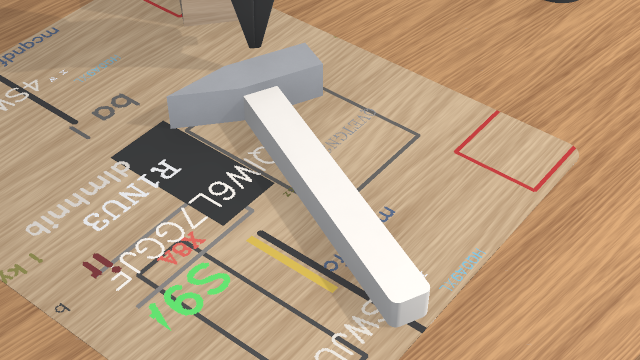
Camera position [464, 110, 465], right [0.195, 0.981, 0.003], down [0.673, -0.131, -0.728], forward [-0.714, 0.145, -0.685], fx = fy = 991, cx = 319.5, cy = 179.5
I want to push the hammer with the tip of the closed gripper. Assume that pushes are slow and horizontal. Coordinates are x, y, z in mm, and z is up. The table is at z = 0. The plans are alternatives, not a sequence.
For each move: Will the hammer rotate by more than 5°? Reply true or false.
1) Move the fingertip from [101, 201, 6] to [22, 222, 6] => true
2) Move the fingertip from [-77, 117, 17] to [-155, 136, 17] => true
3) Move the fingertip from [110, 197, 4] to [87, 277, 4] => true
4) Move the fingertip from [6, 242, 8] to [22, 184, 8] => true
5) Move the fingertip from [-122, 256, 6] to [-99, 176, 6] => false
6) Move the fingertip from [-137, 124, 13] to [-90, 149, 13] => true
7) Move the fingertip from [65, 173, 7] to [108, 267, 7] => true
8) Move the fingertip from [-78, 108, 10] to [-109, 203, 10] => false
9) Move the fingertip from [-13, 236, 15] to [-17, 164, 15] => true
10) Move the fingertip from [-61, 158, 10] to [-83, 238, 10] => true
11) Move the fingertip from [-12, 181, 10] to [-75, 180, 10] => true
